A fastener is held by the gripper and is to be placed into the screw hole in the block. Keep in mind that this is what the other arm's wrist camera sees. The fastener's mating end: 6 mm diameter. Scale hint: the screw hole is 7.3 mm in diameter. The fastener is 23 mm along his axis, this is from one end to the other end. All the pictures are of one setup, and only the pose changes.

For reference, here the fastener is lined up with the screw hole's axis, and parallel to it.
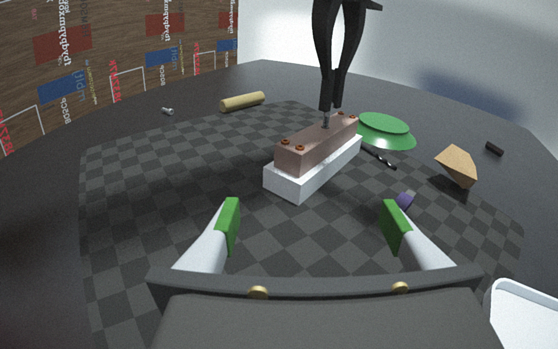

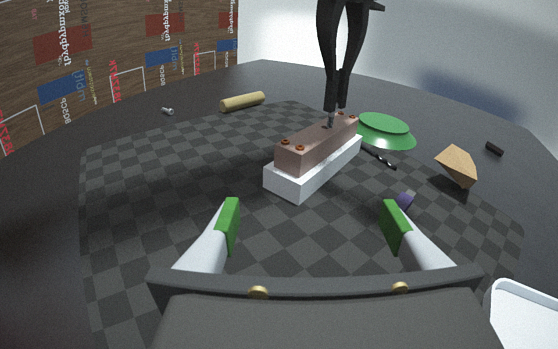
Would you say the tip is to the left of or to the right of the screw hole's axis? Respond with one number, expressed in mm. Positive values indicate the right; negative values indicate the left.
+3.5

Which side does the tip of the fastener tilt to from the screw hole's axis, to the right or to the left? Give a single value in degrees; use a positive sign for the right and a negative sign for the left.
-1

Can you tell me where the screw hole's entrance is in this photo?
[325, 127]
